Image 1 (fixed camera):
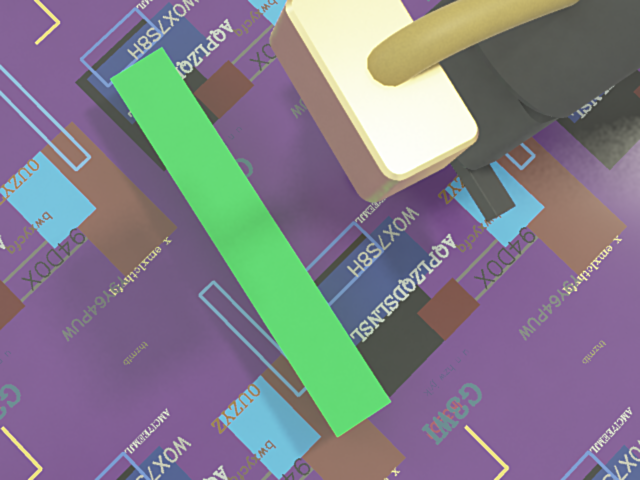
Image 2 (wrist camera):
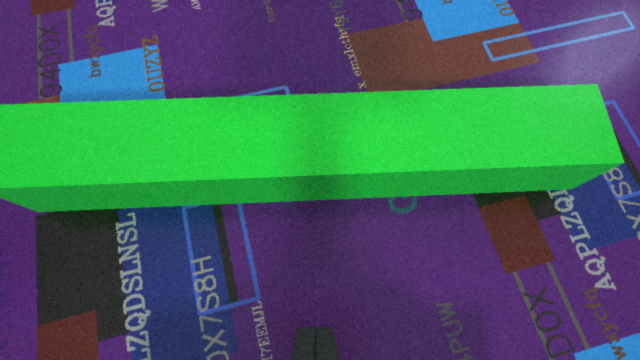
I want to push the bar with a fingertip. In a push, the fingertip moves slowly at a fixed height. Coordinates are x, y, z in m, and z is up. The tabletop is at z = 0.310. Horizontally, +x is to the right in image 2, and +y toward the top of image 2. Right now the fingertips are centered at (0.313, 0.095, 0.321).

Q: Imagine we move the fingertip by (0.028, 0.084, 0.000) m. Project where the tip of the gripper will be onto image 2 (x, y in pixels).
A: (392, 86)

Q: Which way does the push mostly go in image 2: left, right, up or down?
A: up

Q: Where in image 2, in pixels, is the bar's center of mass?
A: (307, 150)

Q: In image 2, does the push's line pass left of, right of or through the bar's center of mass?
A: Right of it

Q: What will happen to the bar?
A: It slides, and turns counterclockwise by about 20° (seen from above).

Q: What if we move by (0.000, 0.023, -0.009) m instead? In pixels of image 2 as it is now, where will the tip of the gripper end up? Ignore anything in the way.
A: (315, 258)

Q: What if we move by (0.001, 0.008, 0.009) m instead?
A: (320, 299)
